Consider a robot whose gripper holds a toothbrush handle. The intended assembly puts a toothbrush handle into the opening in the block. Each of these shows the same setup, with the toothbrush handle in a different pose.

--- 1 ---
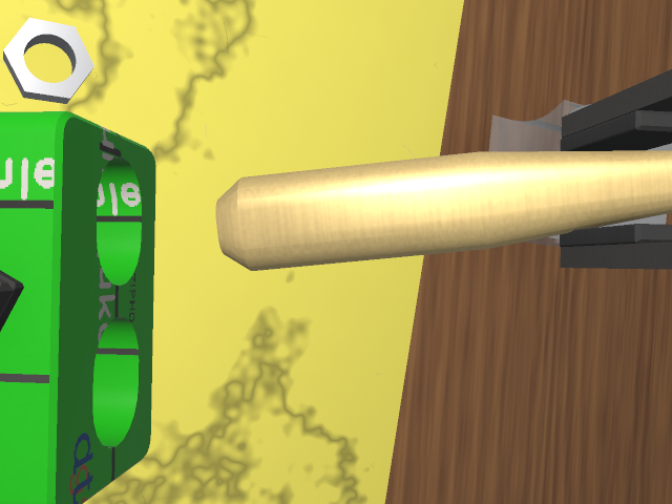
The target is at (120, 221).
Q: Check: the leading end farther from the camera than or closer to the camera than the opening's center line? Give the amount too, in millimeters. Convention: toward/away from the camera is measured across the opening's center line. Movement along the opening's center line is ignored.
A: 5.8 mm closer

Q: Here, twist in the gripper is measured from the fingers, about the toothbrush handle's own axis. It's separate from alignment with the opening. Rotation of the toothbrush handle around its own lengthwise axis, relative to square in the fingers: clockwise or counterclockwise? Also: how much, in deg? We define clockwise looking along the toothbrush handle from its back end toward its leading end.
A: 5° counterclockwise

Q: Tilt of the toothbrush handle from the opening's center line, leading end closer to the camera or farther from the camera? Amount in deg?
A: 1° closer
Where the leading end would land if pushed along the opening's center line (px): (105, 225)
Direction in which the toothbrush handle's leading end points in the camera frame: [-0.99, 0.10, 0.09]

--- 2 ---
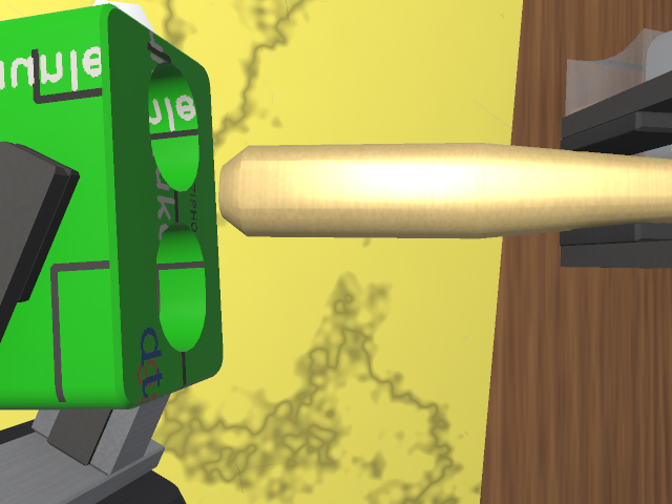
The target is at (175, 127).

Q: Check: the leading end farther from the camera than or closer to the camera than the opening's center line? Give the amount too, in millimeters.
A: 4.2 mm closer

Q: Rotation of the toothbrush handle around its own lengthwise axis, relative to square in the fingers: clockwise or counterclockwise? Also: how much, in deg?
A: 6° clockwise

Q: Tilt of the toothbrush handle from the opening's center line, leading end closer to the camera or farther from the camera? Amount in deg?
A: 4° closer
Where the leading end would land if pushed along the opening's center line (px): (173, 196)
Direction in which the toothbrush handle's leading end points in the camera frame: [-0.99, -0.01, 0.15]

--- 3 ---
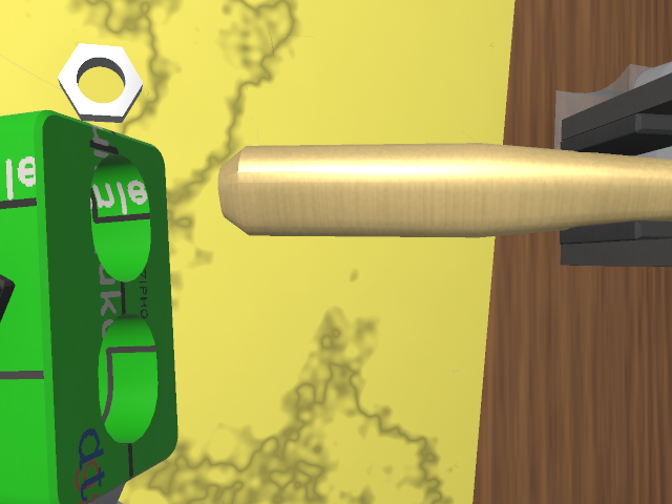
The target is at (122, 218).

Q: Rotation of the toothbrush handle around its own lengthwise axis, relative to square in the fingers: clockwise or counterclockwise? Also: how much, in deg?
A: 30° counterclockwise

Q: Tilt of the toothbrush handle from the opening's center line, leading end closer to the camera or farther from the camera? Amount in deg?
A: 5° closer
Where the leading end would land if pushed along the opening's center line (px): (121, 201)
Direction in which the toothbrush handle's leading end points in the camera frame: [-0.99, -0.01, 0.15]

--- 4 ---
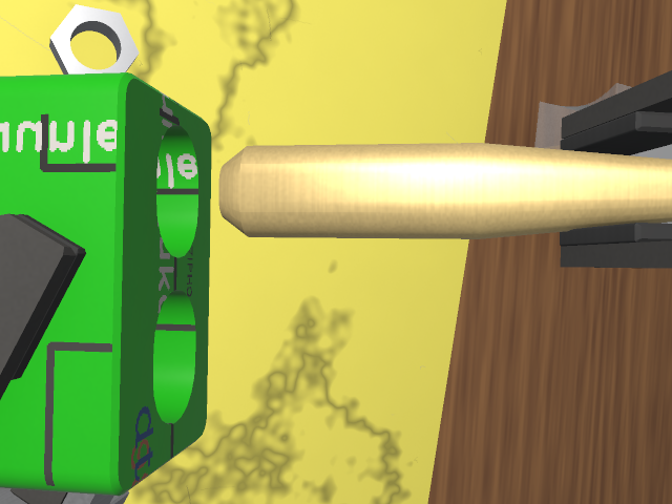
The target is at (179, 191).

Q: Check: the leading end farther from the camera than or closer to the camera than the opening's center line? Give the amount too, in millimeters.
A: 0.0 mm

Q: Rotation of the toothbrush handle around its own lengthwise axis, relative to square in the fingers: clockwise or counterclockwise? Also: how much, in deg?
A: 0°

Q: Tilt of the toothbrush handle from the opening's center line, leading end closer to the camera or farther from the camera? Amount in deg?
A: 0°
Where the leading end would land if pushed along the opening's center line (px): (179, 191)
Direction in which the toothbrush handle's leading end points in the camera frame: [-0.99, -0.01, 0.15]

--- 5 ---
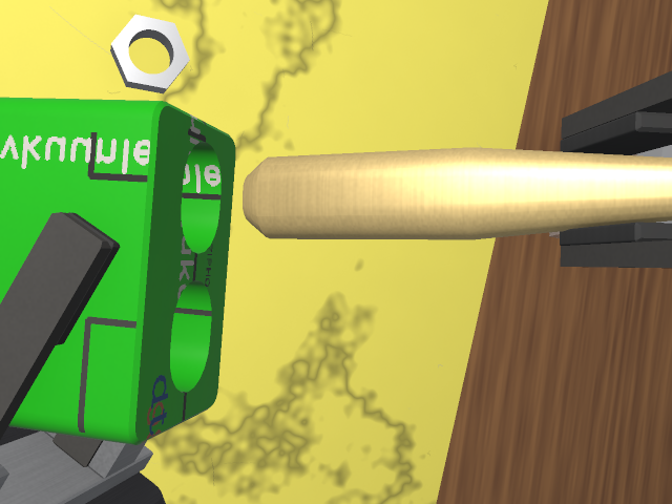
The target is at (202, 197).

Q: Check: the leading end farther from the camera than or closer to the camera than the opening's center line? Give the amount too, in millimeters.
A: 5.4 mm closer

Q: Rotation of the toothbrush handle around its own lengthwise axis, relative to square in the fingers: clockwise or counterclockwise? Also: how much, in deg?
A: 0°

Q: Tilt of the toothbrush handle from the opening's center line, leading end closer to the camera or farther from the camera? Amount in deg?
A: 9° farther
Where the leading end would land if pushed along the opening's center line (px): (190, 195)
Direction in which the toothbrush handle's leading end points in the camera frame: [-0.93, -0.01, 0.38]

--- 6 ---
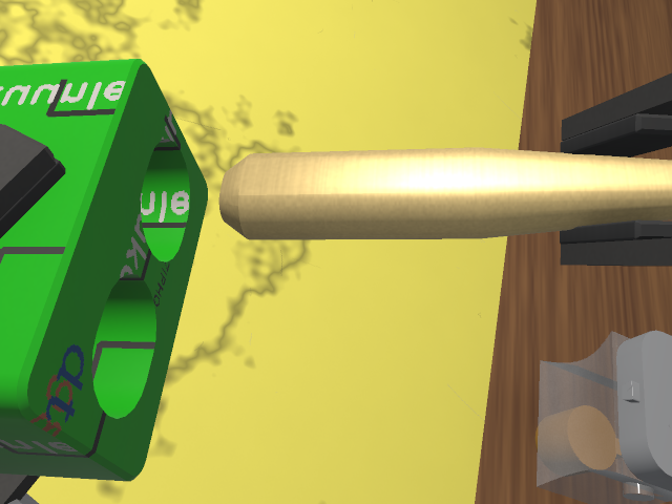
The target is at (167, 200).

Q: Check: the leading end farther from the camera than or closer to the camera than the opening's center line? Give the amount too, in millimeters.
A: 2.6 mm closer

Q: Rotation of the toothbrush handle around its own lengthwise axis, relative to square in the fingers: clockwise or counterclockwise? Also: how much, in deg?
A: 31° clockwise

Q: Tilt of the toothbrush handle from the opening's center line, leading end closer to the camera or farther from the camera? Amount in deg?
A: 0°
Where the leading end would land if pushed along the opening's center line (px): (160, 198)
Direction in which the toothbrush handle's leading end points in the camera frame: [-0.99, 0.00, 0.17]

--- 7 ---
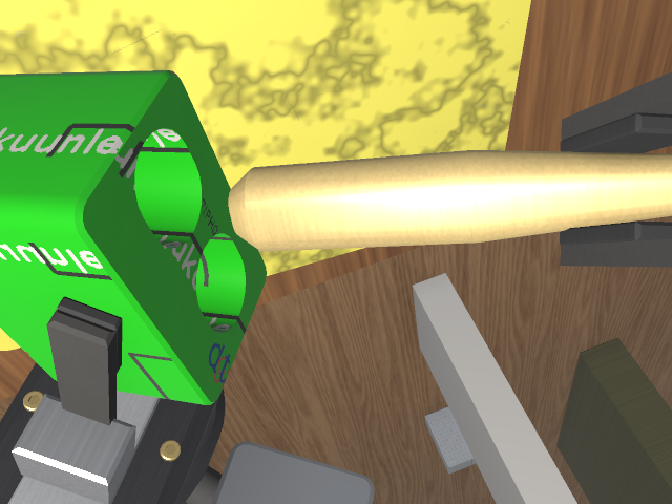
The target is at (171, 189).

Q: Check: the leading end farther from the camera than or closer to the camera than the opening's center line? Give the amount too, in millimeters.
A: 3.5 mm farther

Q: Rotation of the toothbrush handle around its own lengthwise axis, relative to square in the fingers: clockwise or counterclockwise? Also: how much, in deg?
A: 28° counterclockwise

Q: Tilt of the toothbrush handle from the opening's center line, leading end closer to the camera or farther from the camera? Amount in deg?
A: 3° closer
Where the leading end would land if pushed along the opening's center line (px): (181, 208)
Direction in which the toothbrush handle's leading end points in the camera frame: [-0.96, 0.04, 0.27]

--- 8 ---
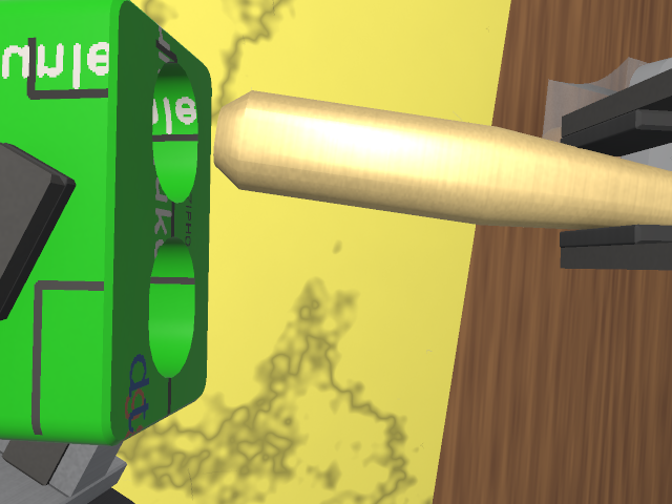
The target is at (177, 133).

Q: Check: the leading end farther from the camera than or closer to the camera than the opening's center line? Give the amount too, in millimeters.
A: 3.1 mm closer

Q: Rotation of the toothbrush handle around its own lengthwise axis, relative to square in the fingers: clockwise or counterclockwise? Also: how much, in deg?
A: 1° counterclockwise

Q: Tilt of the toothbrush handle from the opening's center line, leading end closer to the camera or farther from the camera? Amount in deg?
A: 8° closer
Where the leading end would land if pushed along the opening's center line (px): (169, 137)
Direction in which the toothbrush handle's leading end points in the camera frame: [-0.99, -0.15, -0.01]
